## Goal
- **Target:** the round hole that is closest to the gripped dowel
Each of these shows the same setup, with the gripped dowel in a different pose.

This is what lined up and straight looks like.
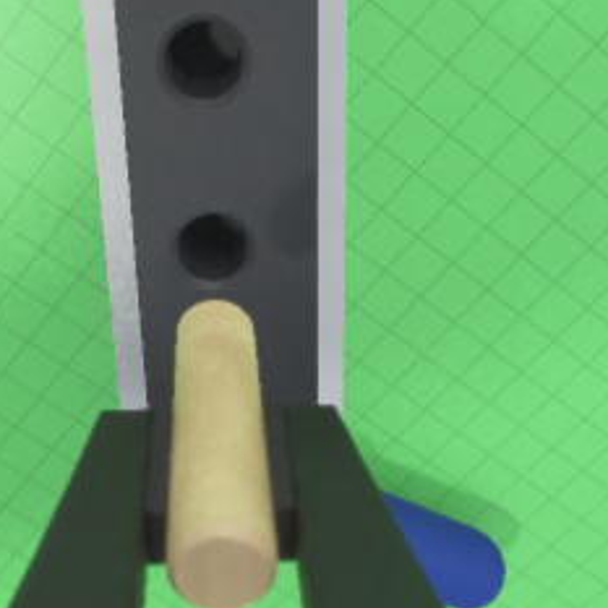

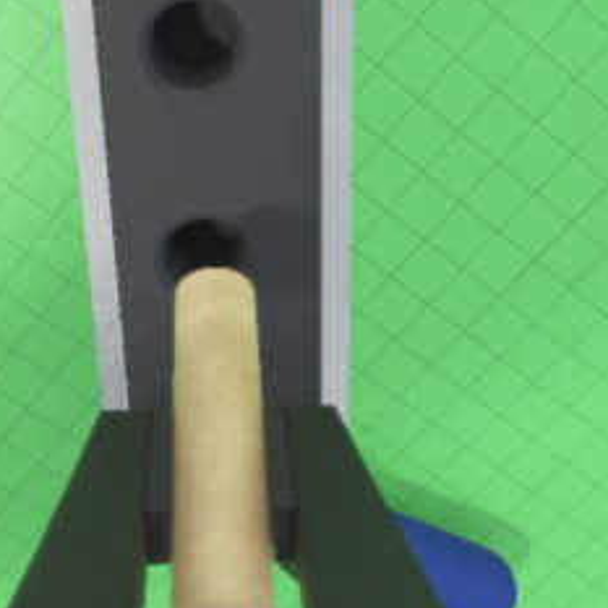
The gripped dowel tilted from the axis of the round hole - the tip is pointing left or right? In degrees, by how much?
0°
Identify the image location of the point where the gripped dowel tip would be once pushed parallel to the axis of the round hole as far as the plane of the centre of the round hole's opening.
(213, 252)
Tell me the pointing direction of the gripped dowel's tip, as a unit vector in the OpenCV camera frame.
[0.00, -0.67, 0.75]

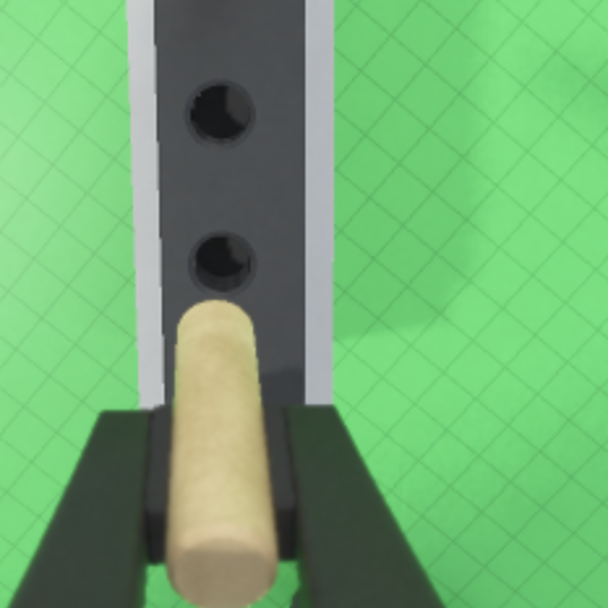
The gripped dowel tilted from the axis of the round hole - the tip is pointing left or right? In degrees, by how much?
2° left
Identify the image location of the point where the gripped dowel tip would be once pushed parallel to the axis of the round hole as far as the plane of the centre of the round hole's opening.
(222, 241)
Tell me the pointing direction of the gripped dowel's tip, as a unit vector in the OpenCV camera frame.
[0.00, -0.38, 0.92]

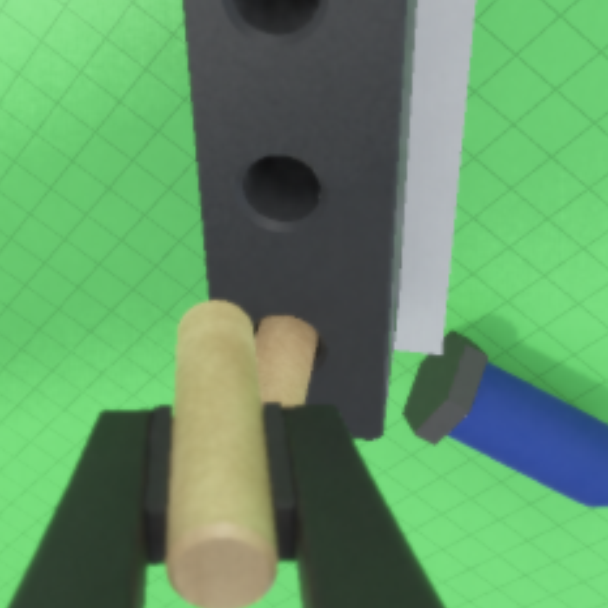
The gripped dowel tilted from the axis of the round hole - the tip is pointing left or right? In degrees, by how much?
10° left
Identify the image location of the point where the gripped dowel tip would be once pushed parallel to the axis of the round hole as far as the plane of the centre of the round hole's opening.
(250, 230)
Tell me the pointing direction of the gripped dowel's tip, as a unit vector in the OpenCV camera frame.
[0.00, -0.38, 0.92]

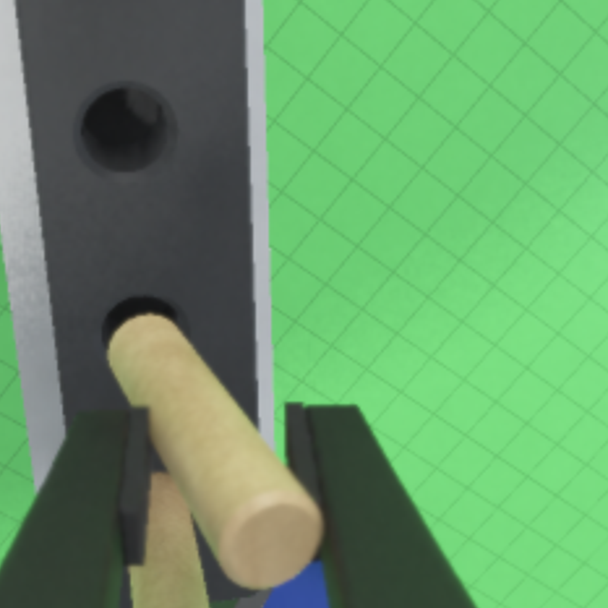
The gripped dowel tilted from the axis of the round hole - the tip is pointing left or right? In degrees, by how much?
11° left
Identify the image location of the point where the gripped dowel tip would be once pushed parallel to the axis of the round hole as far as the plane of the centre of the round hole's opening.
(138, 313)
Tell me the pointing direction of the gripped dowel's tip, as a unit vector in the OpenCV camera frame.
[-0.31, -0.28, 0.91]

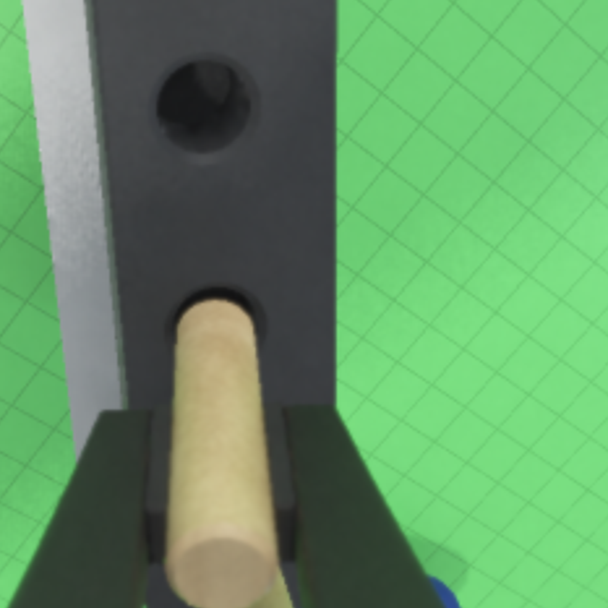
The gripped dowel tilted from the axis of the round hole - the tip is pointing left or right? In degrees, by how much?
9° right
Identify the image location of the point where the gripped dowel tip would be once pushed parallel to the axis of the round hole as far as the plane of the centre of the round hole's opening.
(214, 329)
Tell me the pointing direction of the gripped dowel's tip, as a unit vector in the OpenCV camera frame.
[0.00, -0.38, 0.92]

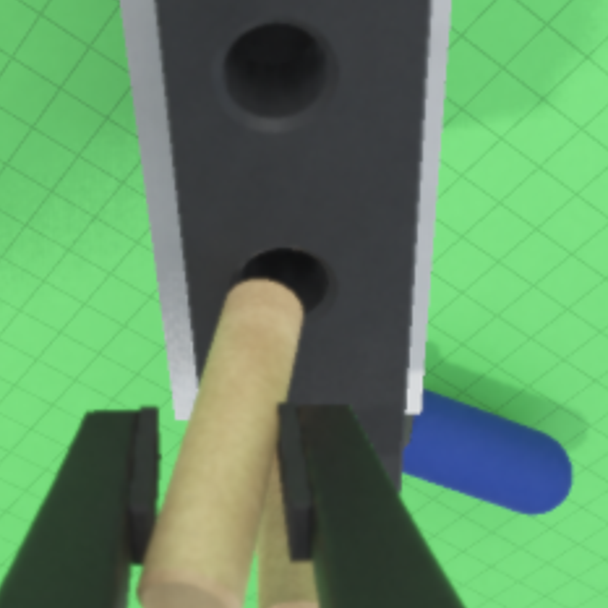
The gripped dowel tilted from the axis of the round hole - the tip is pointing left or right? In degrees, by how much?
10° right
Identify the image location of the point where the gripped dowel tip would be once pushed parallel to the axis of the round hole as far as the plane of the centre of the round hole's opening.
(264, 303)
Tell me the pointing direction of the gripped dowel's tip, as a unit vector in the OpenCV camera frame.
[0.22, -0.56, 0.80]

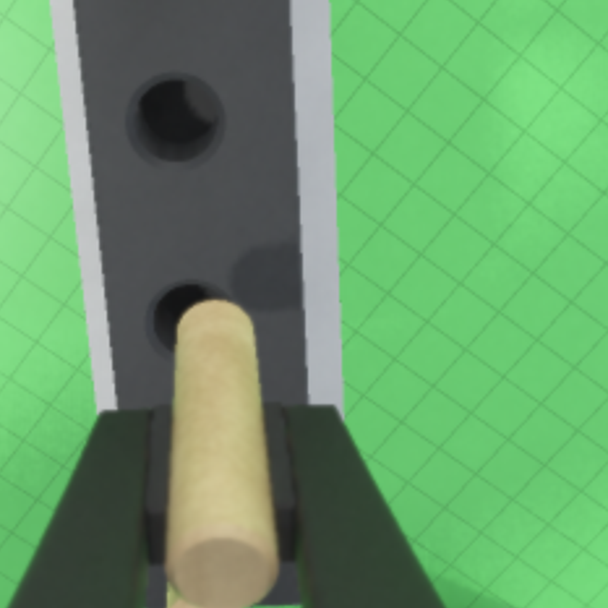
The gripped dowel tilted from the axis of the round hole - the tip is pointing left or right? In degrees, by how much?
1° left
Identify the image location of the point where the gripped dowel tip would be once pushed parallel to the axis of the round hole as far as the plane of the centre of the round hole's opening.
(215, 295)
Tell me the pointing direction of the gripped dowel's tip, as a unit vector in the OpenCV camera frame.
[0.00, -0.38, 0.92]
